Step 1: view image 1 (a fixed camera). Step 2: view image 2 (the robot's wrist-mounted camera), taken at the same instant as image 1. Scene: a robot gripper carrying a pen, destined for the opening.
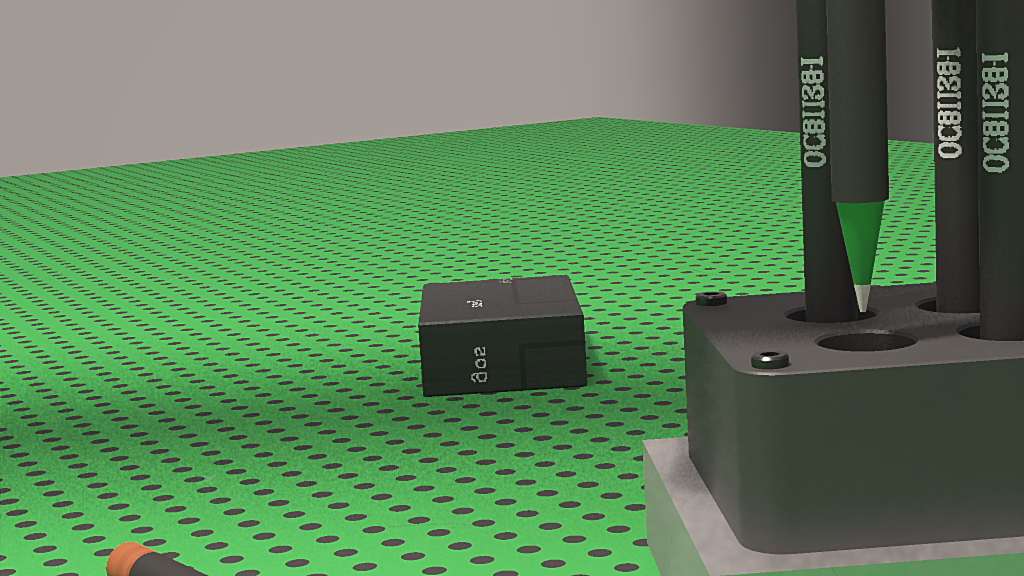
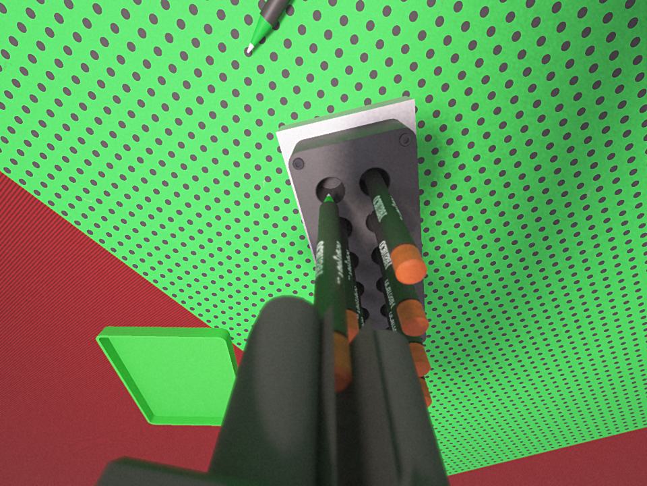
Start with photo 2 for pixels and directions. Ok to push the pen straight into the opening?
Yes. It's lined up and straight, so guide it straight in.
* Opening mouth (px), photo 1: (866, 340)
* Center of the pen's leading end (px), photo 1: (863, 311)
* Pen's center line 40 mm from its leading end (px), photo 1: (856, 55)
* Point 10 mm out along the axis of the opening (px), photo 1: (864, 278)
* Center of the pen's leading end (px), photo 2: (328, 194)
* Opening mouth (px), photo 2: (330, 191)
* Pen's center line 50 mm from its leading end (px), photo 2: (329, 248)
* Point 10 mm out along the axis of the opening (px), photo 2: (330, 199)
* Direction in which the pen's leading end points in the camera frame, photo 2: [0.01, -0.53, 0.85]
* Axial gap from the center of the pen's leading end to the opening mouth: 4.8 mm
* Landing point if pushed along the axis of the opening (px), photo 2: (328, 191)
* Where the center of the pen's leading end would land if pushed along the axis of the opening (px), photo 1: (863, 341)
